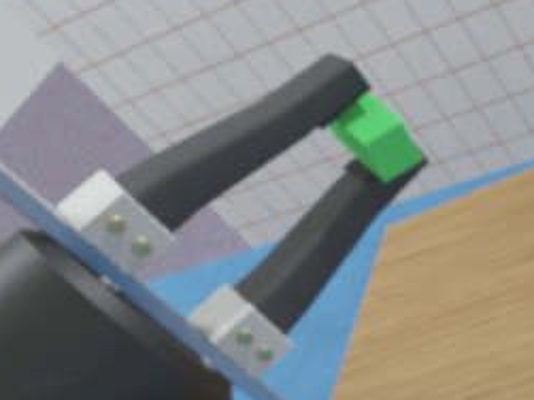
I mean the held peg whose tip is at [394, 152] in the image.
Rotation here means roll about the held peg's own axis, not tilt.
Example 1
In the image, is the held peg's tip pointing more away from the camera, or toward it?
Toward

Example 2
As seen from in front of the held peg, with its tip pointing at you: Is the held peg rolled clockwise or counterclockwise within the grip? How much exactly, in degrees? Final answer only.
Clockwise, 8°

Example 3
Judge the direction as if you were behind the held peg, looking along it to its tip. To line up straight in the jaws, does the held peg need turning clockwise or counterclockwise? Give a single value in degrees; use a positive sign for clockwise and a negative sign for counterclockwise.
8

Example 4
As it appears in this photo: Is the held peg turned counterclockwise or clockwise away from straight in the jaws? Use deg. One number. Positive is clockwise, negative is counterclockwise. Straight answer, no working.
8

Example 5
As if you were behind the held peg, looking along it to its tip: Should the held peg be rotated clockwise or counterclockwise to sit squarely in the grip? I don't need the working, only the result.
Clockwise
